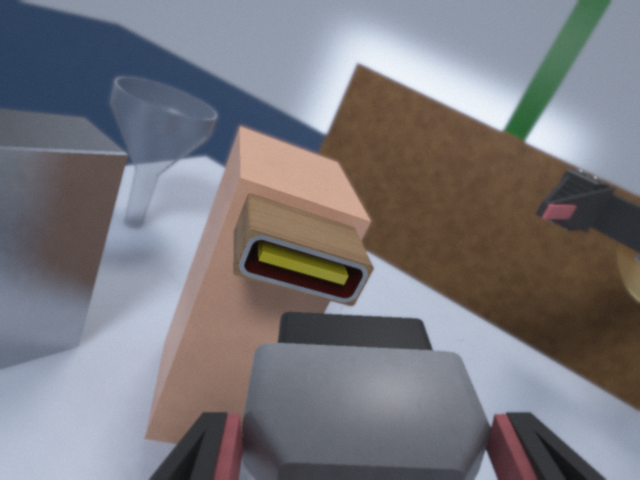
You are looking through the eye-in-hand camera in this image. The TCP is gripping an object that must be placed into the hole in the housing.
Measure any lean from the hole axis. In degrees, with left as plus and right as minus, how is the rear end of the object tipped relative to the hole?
+7°

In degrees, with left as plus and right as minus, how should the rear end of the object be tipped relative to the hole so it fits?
-7°

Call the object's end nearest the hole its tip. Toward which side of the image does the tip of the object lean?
Right

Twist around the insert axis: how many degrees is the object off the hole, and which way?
19°, counterclockwise

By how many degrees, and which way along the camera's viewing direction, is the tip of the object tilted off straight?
4° away from the camera

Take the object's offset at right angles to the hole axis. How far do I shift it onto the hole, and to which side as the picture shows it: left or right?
5.3 mm to the left
